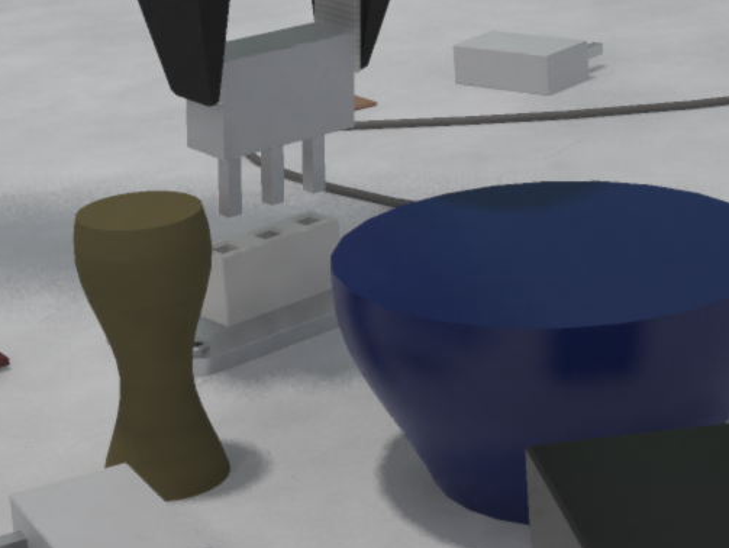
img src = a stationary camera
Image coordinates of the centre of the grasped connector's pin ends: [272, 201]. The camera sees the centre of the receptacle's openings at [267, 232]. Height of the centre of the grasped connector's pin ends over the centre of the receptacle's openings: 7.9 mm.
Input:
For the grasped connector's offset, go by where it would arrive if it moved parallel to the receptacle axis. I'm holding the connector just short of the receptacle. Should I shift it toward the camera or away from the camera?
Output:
I should shift it away from the camera.
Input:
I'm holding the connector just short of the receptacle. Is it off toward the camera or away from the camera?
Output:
It's off toward the camera.
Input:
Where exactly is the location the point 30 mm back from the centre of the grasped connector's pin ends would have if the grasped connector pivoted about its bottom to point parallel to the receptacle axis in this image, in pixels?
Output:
[261, 71]
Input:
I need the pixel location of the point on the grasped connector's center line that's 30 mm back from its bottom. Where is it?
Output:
[271, 71]
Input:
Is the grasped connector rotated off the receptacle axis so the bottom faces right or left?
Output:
Left
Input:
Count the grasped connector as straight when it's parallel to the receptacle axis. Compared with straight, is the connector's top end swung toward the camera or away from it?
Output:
The top end is swung toward the camera.
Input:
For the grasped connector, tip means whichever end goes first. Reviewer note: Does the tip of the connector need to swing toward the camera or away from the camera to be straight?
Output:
The tip needs to swing 2° toward the camera.
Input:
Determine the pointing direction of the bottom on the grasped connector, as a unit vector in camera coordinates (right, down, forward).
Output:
[0.03, 0.96, 0.27]
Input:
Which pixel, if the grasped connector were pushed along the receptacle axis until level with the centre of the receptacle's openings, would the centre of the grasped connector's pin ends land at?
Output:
[275, 235]
